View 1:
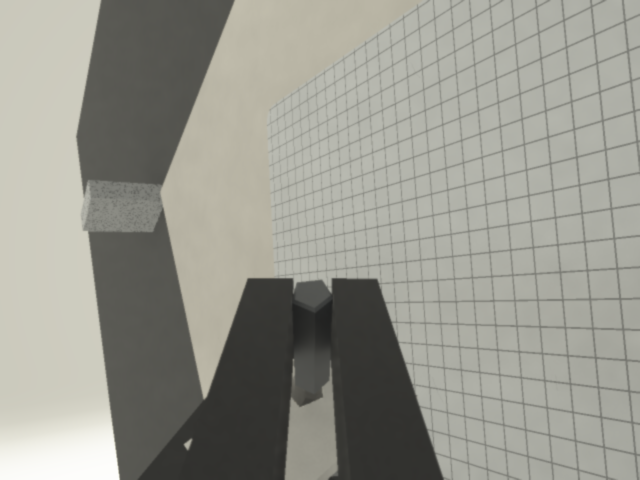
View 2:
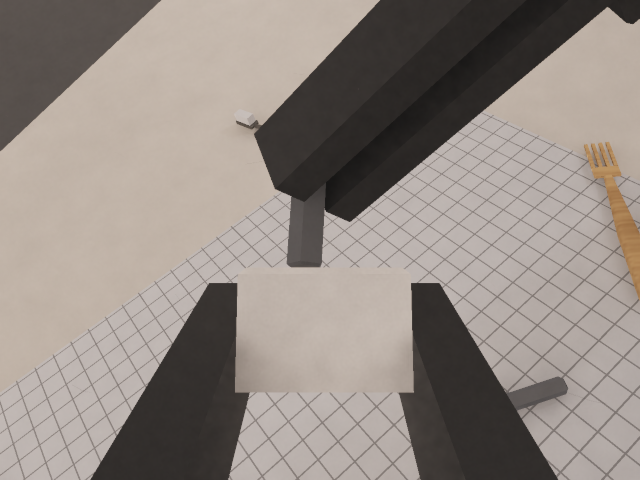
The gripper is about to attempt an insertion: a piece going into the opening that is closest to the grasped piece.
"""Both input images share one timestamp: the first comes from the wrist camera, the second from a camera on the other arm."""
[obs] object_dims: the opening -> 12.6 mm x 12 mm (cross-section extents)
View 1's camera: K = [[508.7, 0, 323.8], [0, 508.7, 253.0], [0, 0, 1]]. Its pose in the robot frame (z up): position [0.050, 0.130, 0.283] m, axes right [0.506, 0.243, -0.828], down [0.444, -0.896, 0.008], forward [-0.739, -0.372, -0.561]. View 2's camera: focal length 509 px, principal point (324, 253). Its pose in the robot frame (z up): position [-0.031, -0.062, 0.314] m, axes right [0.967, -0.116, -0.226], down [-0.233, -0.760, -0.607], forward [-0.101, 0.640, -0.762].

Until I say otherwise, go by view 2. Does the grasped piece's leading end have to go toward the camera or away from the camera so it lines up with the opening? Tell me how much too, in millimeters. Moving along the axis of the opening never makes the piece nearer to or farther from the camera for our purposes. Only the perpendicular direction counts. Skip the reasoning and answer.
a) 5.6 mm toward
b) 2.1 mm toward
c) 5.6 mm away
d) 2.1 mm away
b
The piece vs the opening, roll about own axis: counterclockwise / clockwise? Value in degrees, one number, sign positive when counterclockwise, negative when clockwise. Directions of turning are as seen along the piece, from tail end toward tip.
23
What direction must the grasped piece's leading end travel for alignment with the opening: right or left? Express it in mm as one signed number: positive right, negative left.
-1.3
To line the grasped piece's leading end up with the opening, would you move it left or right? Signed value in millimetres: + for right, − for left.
-1.3
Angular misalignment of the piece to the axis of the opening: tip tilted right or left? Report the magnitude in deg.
Left, 3°
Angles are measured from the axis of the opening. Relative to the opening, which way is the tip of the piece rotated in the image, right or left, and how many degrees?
Left, 3 degrees
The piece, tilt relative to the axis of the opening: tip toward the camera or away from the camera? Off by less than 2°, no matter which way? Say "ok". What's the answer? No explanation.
Toward
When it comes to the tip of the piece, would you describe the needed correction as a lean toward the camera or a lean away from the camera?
Away
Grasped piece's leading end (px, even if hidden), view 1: (311, 379)
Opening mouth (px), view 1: (305, 387)
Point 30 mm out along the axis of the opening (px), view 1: (292, 338)
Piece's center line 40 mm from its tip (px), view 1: (311, 301)
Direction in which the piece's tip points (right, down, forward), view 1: [-0.02, 0.68, 0.73]
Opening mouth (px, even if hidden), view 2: (300, 282)
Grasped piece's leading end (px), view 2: (305, 267)
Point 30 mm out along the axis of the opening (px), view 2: (301, 184)
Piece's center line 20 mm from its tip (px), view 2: (309, 204)
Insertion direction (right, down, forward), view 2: [0.00, 0.99, -0.15]
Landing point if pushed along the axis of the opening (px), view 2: (305, 283)
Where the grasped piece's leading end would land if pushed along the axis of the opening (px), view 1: (313, 385)
